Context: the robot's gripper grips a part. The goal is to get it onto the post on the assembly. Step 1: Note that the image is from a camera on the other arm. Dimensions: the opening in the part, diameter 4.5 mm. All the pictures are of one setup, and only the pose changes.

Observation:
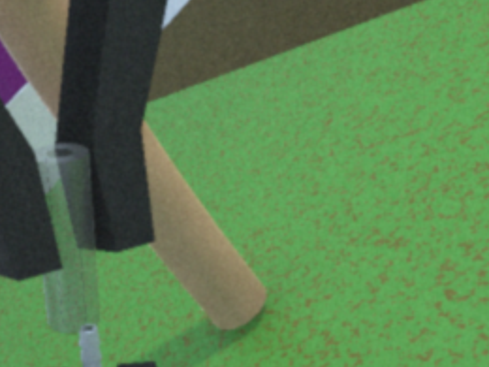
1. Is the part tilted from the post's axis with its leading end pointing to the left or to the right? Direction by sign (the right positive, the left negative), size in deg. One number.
-1
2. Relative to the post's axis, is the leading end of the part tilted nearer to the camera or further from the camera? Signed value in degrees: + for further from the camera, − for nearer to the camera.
0
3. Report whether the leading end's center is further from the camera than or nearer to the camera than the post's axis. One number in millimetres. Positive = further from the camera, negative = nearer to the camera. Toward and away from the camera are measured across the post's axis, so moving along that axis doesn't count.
-1
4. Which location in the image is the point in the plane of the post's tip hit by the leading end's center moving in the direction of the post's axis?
(75, 333)
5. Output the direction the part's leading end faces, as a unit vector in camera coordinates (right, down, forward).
[0.04, 0.89, 0.45]
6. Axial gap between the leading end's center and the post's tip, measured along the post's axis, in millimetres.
3 mm

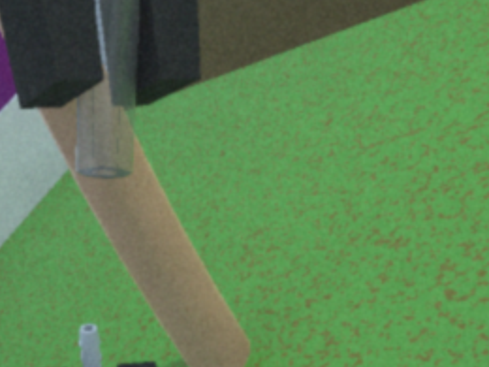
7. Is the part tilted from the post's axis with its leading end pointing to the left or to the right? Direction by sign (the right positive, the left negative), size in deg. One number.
-6
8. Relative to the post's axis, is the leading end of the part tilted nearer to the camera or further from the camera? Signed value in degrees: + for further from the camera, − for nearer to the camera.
-8
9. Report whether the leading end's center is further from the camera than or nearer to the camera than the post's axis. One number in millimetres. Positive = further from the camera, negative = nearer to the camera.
2
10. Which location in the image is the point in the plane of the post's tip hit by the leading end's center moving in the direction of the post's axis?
(115, 320)
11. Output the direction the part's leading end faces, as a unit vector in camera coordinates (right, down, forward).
[-0.04, 0.95, 0.32]
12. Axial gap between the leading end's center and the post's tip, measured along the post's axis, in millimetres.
30 mm

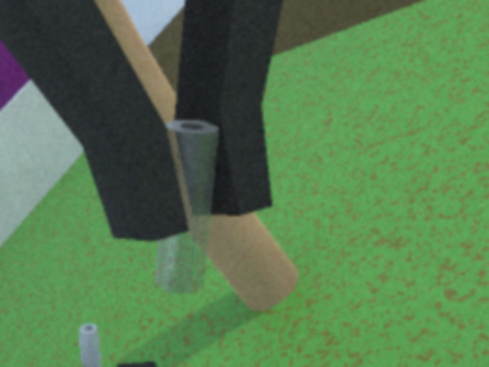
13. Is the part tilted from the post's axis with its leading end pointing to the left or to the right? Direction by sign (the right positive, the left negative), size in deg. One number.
-6
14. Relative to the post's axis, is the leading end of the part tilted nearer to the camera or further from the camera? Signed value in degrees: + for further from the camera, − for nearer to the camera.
-2
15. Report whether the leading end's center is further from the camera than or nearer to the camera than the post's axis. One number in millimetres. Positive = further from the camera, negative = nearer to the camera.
12
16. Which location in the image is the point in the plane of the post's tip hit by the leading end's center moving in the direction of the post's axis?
(179, 289)
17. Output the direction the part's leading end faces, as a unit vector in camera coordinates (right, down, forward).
[-0.04, 0.91, 0.41]
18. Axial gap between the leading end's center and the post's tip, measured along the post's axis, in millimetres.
1 mm

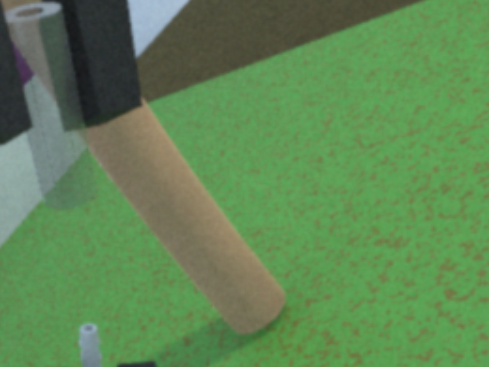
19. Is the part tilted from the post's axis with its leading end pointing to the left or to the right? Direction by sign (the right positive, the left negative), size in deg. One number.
6
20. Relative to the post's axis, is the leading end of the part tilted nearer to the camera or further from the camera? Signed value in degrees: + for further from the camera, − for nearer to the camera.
7
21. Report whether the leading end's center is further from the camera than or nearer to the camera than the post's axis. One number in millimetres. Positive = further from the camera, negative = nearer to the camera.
4
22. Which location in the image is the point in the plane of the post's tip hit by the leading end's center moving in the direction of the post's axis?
(82, 317)
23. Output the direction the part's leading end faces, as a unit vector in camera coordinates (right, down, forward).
[0.15, 0.82, 0.56]
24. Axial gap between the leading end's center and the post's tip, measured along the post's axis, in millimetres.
25 mm

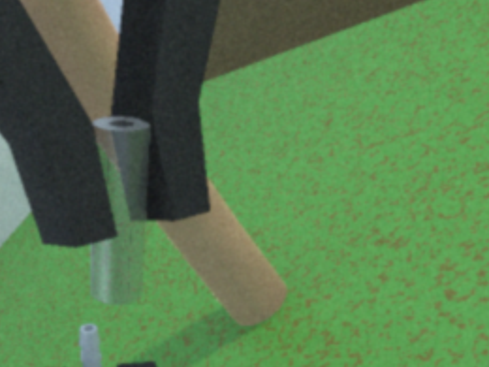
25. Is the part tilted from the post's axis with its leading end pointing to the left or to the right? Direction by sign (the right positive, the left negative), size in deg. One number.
-5
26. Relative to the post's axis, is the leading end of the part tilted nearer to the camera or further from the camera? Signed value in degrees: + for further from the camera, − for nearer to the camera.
-3
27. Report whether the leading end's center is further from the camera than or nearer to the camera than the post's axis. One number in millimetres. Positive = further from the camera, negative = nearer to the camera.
2
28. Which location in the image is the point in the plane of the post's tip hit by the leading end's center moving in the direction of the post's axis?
(118, 318)
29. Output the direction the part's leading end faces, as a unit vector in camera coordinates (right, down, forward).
[-0.03, 0.91, 0.40]
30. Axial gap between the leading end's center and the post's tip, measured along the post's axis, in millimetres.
6 mm

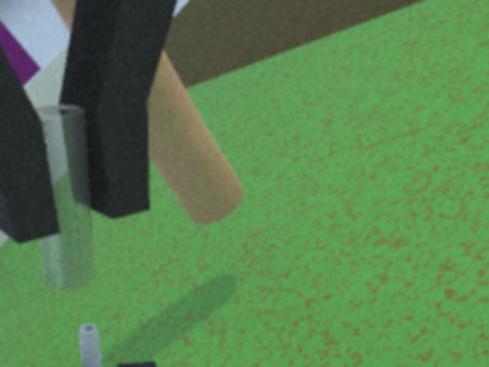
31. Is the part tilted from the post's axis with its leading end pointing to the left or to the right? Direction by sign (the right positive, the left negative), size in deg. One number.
-1
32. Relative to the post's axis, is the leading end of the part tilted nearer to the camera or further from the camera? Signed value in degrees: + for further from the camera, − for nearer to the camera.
-1
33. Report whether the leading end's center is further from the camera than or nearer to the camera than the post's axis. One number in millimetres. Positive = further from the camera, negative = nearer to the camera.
7
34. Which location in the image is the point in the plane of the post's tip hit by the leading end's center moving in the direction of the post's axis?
(73, 311)
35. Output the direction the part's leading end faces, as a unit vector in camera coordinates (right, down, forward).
[0.03, 0.90, 0.44]
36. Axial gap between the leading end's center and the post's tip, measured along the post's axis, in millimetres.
7 mm

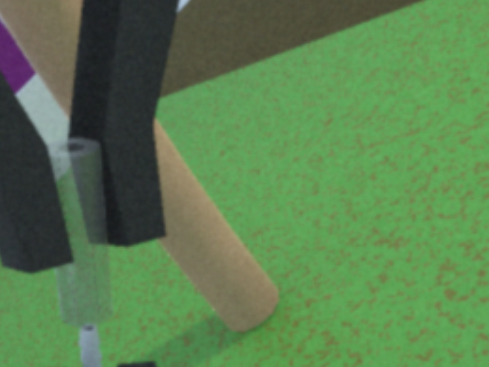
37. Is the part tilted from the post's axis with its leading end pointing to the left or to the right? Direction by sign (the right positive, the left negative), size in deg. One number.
0
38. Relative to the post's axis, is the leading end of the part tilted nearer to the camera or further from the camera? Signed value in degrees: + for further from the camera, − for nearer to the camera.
0
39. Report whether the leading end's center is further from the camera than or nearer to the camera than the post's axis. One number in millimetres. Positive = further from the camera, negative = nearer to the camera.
0
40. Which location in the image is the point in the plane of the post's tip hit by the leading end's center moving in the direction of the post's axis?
(88, 328)
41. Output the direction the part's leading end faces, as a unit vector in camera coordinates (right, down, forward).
[0.06, 0.89, 0.45]
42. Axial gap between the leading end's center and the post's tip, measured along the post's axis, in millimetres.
3 mm

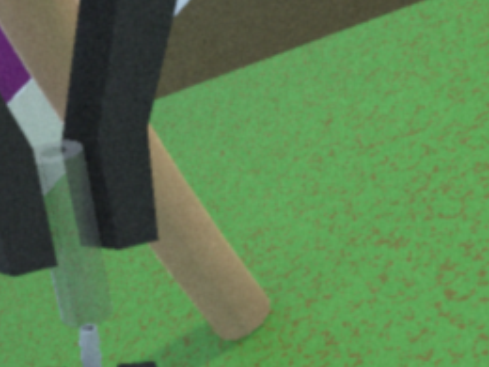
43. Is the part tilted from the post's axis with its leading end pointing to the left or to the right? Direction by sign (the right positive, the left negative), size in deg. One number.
5
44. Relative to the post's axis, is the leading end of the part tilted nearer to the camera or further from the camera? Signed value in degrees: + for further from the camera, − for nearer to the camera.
2
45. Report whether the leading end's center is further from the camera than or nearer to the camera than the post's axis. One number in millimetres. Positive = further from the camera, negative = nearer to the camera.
0
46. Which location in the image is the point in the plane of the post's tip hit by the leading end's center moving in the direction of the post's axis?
(88, 328)
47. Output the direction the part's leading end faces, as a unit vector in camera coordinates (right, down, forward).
[0.15, 0.86, 0.48]
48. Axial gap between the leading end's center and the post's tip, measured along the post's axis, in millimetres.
3 mm
